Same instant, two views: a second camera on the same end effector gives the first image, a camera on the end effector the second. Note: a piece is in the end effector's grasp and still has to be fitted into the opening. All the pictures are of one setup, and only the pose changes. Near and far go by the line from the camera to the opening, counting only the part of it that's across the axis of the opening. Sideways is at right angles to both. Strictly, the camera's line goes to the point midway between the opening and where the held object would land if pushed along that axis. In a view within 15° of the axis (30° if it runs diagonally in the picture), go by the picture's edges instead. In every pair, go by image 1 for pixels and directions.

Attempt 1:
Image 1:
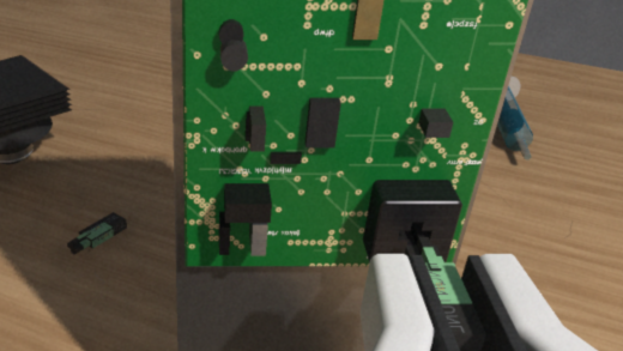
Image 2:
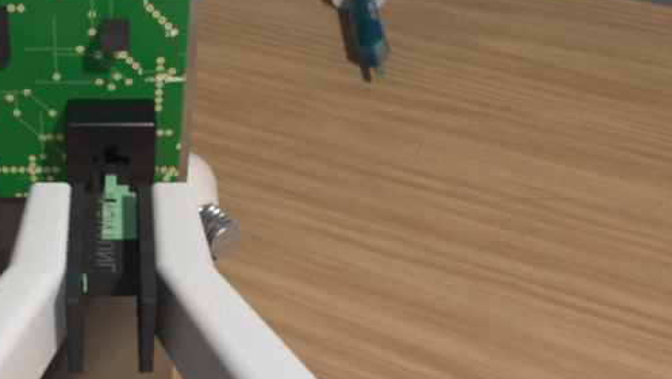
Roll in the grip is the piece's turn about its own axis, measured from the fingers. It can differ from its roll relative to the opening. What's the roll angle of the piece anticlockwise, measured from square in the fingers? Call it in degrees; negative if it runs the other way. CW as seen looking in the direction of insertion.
0.0

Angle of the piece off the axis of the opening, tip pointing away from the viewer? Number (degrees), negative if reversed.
0.0

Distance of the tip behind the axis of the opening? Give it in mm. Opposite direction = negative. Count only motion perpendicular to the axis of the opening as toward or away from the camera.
0

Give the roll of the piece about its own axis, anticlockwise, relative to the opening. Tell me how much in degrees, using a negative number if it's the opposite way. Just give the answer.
0.0
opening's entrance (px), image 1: [414, 235]
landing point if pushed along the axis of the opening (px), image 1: [414, 235]

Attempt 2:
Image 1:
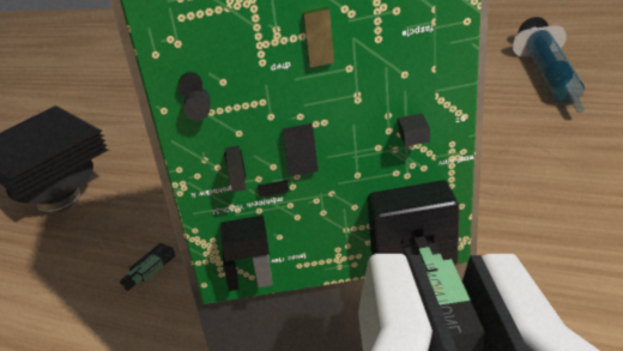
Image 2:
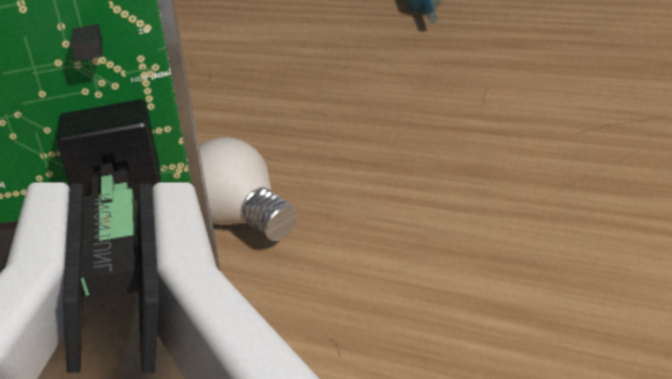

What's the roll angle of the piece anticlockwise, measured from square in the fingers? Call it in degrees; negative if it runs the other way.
12.0

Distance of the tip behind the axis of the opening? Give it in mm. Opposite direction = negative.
0

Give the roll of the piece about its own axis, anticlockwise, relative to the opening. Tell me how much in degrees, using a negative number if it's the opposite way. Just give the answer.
0.0
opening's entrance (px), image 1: [417, 242]
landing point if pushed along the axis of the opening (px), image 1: [417, 243]

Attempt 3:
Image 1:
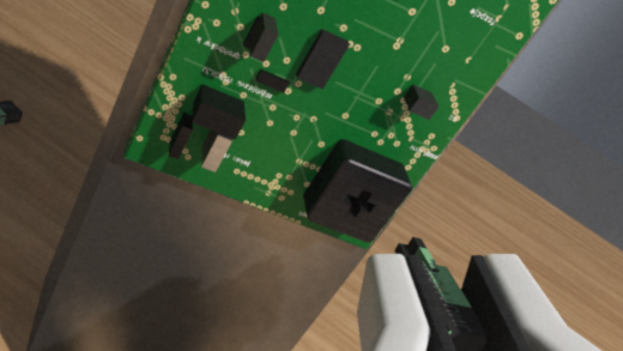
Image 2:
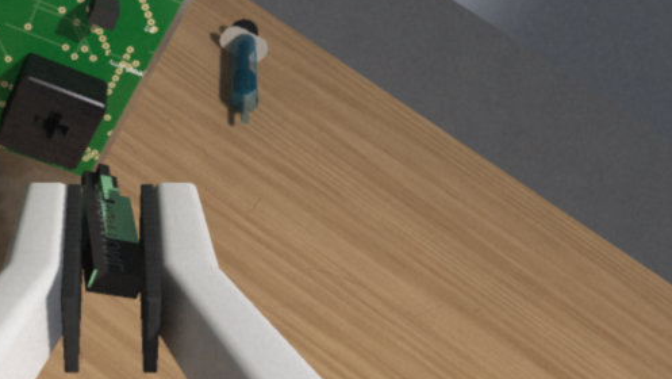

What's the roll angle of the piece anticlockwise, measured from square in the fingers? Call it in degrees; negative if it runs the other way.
-18.0

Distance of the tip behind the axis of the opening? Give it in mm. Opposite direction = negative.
8

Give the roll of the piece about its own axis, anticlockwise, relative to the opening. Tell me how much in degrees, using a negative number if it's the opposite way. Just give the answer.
5.7
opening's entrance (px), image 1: [359, 204]
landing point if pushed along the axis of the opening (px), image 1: [399, 219]

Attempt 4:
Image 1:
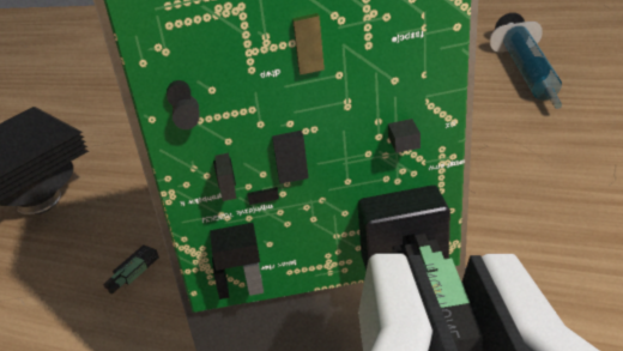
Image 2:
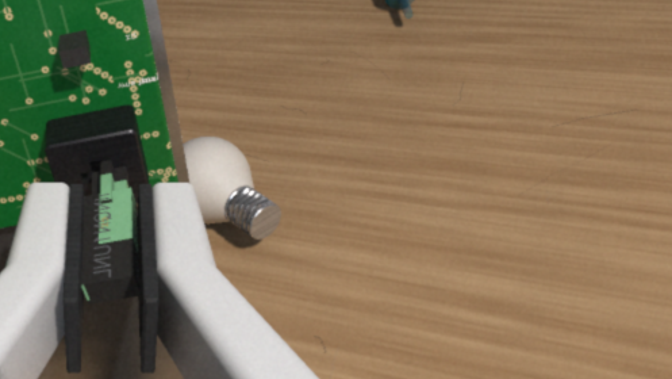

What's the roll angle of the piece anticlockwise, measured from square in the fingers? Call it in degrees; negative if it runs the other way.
14.2

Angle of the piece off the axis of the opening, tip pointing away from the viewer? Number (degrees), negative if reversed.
-2.4

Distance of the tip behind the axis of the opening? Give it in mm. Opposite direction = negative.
0

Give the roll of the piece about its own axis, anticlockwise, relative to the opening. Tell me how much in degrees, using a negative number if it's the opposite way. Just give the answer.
2.6
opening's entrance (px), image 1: [408, 247]
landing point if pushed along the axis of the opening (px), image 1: [419, 243]

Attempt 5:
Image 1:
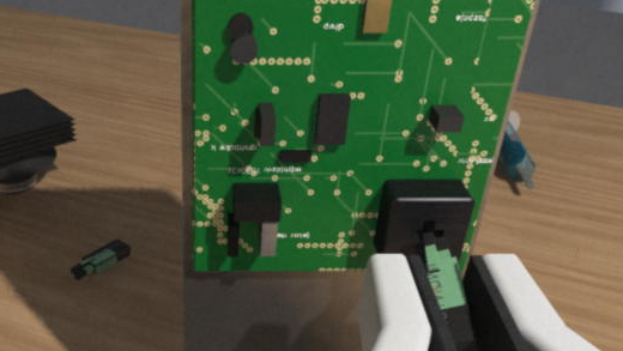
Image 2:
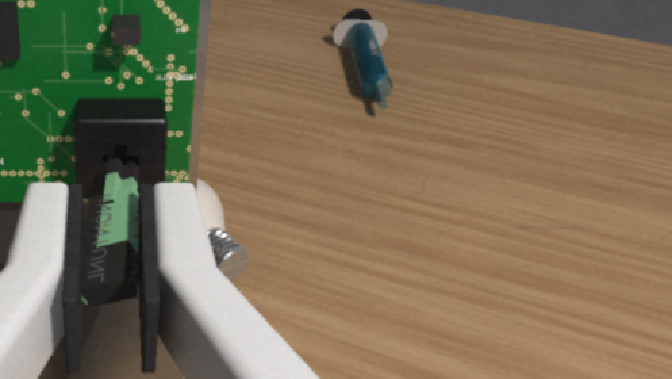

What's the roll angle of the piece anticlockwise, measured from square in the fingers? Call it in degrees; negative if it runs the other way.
25.7

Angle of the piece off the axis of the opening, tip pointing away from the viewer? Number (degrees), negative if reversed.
-7.3

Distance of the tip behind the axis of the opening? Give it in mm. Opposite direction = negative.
0

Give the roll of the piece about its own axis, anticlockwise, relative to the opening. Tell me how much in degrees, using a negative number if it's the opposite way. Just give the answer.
25.2
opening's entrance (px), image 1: [427, 234]
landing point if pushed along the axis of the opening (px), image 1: [427, 235]

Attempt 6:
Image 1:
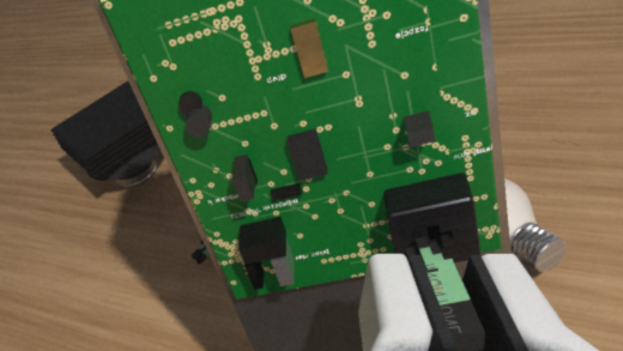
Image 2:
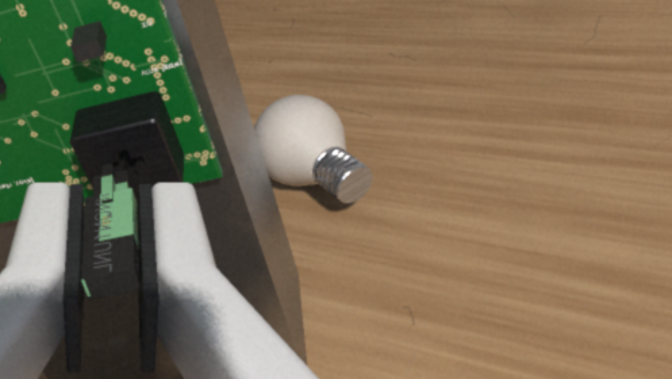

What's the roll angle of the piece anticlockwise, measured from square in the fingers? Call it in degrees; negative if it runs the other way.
15.0

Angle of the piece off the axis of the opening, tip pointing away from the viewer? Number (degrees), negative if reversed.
2.9

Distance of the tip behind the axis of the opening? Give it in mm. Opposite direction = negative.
1

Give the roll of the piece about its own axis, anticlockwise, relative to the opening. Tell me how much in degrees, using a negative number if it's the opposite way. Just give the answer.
-5.1
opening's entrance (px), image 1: [434, 238]
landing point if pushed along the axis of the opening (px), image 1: [419, 243]
